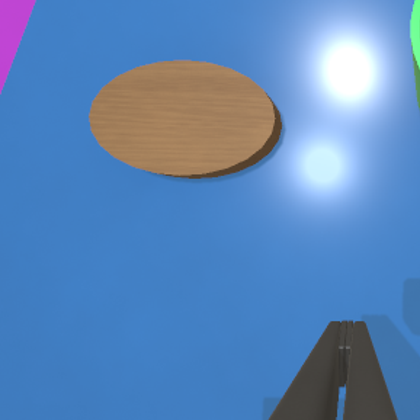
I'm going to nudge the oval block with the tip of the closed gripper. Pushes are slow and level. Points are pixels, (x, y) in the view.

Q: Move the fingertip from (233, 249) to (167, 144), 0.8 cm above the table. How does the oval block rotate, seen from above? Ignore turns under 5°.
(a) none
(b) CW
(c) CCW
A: b
